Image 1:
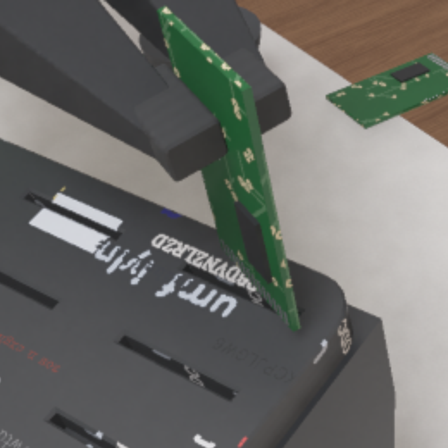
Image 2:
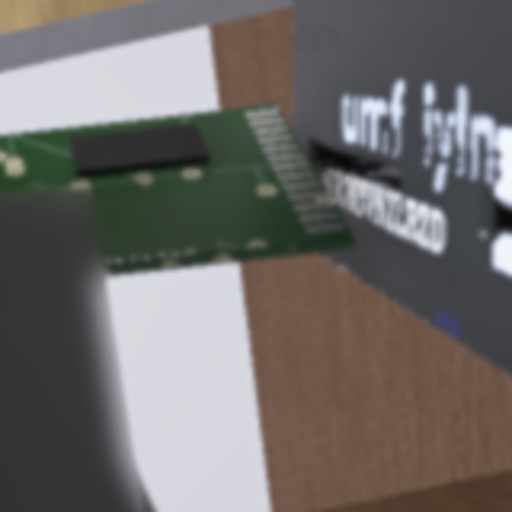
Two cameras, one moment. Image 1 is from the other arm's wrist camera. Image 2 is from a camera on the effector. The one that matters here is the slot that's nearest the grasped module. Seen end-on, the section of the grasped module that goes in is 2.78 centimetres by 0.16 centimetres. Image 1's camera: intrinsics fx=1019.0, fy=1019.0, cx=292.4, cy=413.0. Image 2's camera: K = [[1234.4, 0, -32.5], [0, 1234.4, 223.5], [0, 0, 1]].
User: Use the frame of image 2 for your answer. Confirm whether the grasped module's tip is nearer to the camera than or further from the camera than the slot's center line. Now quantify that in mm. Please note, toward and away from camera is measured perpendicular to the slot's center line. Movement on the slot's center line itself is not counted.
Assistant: 5.2 mm further
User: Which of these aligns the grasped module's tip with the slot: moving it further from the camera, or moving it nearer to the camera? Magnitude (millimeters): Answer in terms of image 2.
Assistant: 5.2 mm nearer
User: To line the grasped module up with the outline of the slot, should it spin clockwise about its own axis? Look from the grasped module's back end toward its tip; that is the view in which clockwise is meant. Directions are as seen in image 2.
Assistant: no
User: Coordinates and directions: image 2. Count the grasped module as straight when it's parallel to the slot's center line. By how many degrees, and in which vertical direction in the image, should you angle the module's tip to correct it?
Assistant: 4° down
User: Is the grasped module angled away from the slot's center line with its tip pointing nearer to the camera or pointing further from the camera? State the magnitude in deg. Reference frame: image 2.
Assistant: 0°
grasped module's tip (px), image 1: (259, 287)
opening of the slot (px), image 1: (239, 288)
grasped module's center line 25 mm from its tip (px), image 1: (235, 186)
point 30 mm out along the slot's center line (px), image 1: (199, 176)
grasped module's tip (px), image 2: (312, 170)
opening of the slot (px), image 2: (349, 167)
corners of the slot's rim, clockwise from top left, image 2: (310, 143), (399, 172), (399, 197), (310, 162)
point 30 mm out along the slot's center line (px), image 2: (44, 177)
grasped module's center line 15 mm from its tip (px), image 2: (166, 186)
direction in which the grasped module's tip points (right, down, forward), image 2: [0.99, -0.11, -0.02]
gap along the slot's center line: 2.3 mm
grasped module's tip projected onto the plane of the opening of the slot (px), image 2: (334, 169)
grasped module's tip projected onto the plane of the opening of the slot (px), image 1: (262, 295)
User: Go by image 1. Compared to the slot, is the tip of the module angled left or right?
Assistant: Left.
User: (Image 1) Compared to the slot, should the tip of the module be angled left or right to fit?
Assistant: Right.
